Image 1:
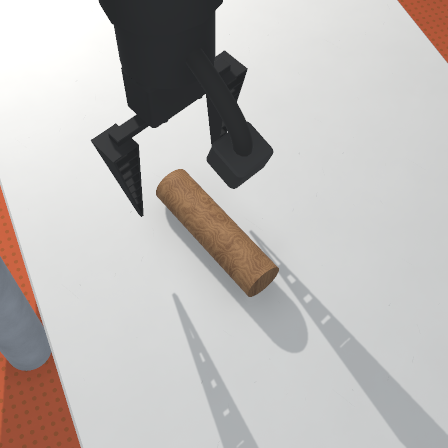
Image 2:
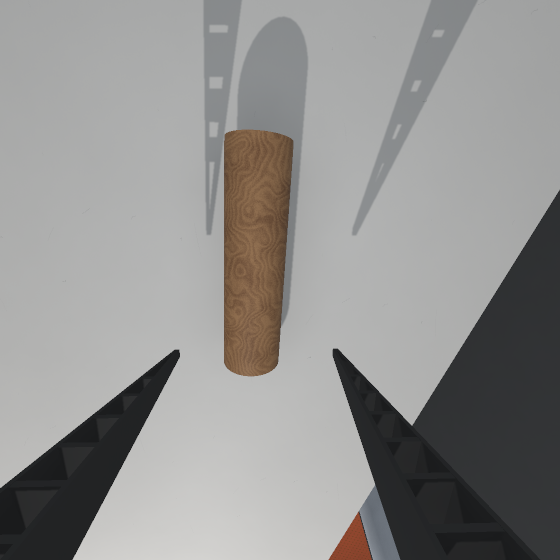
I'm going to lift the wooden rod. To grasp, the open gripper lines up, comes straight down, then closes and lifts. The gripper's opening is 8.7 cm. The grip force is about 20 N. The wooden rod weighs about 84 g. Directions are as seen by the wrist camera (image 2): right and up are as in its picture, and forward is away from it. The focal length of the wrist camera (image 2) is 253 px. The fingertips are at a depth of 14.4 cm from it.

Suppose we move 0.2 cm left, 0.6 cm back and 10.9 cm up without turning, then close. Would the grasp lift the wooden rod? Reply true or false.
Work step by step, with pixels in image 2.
Open fingertips: [171, 156] and [330, 158]
Their height above the table: 1.7 cm
Way in: clear.
The fingers overlap it by 2.0 cm from their tips.
Width at the pads: 3.6 cm
Once gripped, the pads press on it head-on.
Weight: about 84 g
Center of mass: [255, 262], 5.9 cm horizontally from the middle of where it's gripped
The pads can hold that.
Answer: true
